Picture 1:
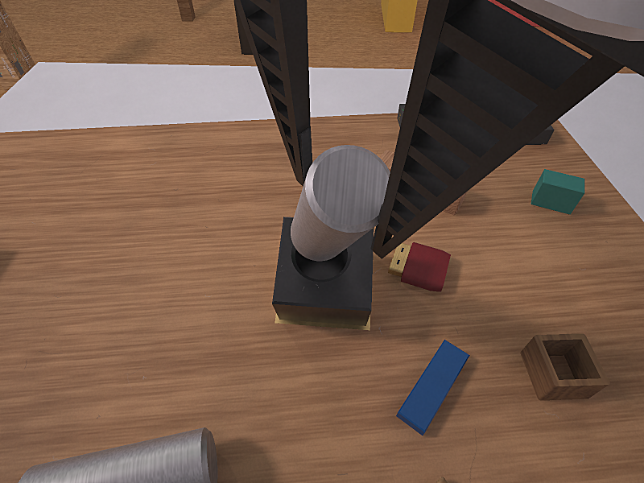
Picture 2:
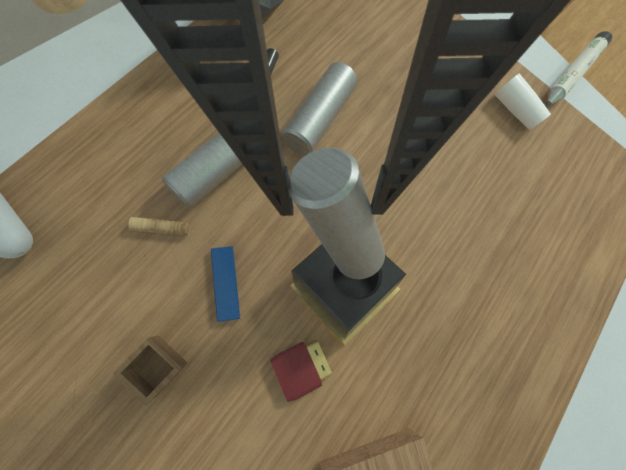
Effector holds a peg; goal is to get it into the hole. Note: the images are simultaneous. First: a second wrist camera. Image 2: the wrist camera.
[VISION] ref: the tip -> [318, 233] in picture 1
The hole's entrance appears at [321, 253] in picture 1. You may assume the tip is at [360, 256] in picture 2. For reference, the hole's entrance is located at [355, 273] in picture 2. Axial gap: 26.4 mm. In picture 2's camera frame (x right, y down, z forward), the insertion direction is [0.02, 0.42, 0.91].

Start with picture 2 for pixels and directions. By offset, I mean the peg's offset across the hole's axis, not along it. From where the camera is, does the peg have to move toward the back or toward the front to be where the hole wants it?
front
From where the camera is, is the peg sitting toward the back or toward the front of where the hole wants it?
back
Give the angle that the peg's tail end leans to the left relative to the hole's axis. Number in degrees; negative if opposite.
17.2
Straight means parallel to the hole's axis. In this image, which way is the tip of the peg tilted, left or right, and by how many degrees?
Right, 17.2 degrees
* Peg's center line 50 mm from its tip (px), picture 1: [336, 207]
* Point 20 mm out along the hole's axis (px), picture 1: [320, 237]
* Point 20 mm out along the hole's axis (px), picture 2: [359, 262]
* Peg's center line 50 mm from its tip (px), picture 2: [338, 210]
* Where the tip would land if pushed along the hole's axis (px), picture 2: [355, 272]
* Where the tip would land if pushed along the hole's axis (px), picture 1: [319, 254]
